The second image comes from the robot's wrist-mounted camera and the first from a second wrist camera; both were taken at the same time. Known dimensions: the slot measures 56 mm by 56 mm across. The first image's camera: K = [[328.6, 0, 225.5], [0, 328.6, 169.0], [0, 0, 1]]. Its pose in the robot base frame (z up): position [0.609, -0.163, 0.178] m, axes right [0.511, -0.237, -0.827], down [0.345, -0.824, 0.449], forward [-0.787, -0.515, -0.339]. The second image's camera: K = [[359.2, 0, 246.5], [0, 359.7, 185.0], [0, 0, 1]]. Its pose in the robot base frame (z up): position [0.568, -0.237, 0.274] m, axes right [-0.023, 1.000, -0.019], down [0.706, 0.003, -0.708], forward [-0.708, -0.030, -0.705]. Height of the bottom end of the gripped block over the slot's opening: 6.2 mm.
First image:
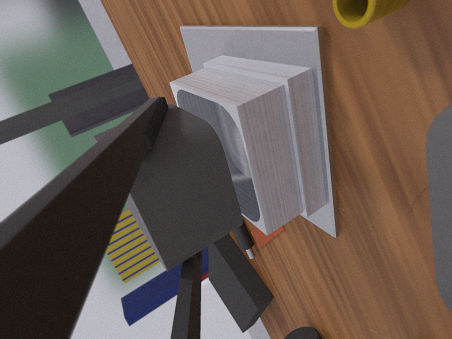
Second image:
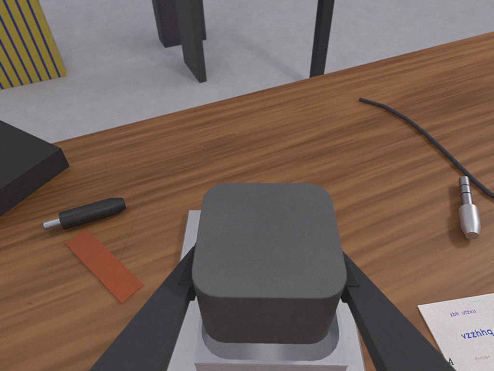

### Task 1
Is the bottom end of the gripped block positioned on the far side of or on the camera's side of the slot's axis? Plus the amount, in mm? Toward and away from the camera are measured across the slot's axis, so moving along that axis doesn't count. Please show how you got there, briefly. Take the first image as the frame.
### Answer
The first image: leading end at [203, 163], slot at [215, 154]
The second image: leading end at [265, 283], slot at [269, 293]
Let g be the gap along the axis, d the offset away from the first image's camera, and s the offset downward in the first image
s ≈ 0.8 mm
In the first image it looks 6.4 mm out along the axis: 0.94 g + 0.33 d = 6.4
In the second image it looks 3.8 mm out along the axis: 0.48 g + 0.73 d - 0.49 s = 3.8
Solving: g = 6.2 mm, d = 1.6 mm
=> 1.6 mm to the far side
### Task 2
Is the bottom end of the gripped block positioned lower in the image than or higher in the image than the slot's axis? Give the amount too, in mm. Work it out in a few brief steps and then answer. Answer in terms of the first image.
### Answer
Leading end at [203, 163], slot at [215, 154]
Gap along the axis ≈ 6.2 mm
Pushed straight in, it lands at [215, 157]
Its miss has a component of 1.8 px down in the image
Scale that way ≈ 2.24 px/mm
Offset = 1.8 / 2.24 = 0.8 mm
=> 0.8 mm lower
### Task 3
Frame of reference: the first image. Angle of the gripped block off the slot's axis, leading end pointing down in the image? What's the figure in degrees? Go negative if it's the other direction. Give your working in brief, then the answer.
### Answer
Leading end at [203, 163]
30 mm back along its center line: [141, 195]
If it were straight, that would be at [141, 195]
The difference has a component of 0.1 px up in the image
At about 2.43 px/mm, that's 0.1 / 2.43 = 0.0 mm
Its back end leans asin(0.0 / 30) = 0° that way
=> 0
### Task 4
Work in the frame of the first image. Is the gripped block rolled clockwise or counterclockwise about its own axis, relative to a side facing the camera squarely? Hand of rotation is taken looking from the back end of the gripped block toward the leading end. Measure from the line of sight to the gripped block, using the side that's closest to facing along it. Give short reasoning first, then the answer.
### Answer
Across its leading end, its midline runs from [186, 110] to [217, 206]
Square to the camera, that would run from [176, 111] to [229, 213]
So it's rolled about 30° clockwise
=> Clockwise
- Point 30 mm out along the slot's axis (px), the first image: [154, 186]
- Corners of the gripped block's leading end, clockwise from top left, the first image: [163, 99], [217, 125], [247, 233], [194, 186]
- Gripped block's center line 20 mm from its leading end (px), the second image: [266, 257]
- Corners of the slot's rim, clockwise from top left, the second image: [211, 240], [325, 241], [344, 361], [197, 359]
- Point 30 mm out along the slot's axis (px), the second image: [271, 253]
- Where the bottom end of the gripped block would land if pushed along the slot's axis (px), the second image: [265, 290]
